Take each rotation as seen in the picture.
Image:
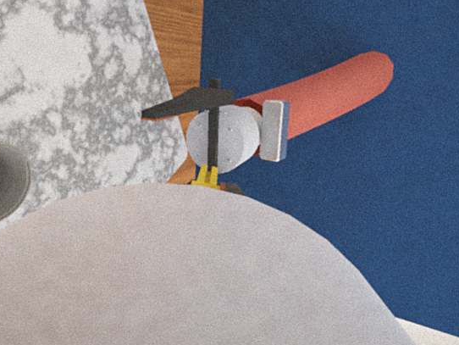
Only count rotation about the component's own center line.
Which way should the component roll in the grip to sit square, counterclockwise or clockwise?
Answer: Counterclockwise
